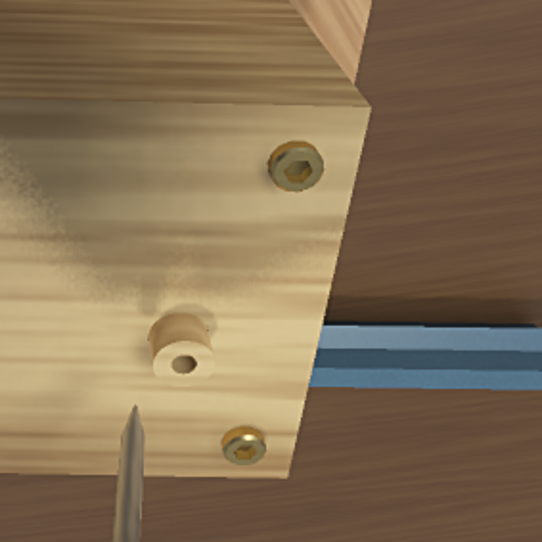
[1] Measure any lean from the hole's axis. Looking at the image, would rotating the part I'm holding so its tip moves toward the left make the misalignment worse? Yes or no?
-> No

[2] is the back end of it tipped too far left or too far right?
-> left

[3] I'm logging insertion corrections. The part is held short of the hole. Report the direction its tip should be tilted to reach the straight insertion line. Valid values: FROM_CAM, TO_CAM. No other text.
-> FROM_CAM

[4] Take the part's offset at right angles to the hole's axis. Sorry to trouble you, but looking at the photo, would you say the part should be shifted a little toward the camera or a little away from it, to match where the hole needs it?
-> away

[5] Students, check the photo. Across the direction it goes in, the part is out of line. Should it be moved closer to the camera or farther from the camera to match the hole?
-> Farther

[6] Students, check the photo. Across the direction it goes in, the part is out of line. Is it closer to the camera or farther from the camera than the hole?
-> Closer

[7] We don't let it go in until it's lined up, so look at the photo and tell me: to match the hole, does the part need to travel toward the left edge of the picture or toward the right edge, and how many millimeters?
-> Toward the right edge, 4.8 mm

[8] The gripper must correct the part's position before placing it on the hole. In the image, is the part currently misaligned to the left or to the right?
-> To the left

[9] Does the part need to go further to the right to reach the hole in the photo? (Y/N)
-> Y
